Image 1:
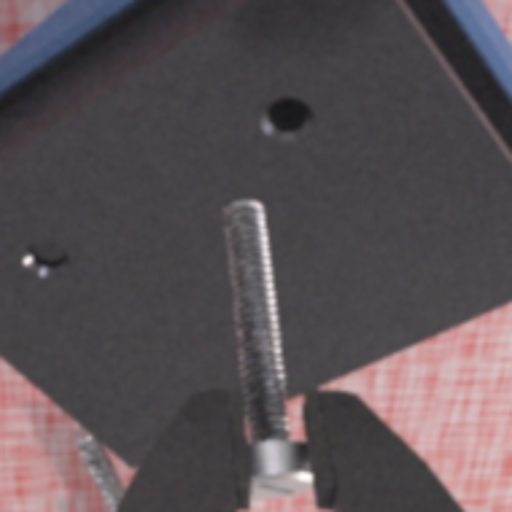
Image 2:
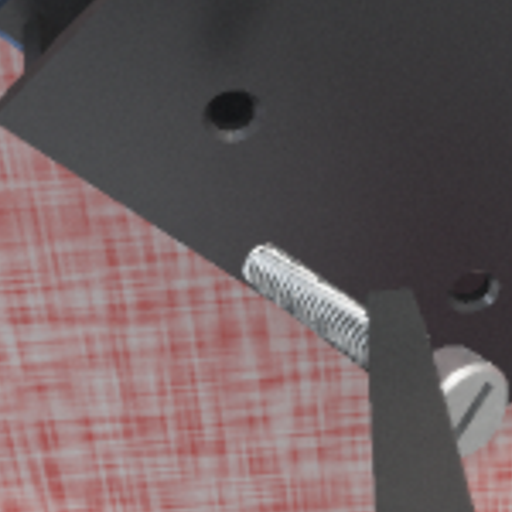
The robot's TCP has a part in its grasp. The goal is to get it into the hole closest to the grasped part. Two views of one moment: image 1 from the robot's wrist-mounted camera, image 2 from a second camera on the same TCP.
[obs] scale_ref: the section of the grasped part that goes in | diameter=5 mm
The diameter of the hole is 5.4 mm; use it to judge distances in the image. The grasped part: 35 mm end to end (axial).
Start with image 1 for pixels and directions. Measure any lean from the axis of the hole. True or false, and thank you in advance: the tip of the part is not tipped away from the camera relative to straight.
True
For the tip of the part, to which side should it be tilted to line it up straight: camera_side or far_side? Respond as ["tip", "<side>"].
["tip", "far_side"]
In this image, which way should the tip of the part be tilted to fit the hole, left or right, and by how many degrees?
Right, 9 degrees
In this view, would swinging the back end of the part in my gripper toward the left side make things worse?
No
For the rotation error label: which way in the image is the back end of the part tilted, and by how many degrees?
Right, 9°
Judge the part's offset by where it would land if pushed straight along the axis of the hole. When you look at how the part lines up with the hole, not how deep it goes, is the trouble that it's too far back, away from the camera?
No
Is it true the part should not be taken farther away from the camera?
No
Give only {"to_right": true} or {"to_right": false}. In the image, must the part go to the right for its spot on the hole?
{"to_right": true}
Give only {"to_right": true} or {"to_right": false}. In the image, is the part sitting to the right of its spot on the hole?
{"to_right": false}
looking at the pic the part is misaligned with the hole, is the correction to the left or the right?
to the right
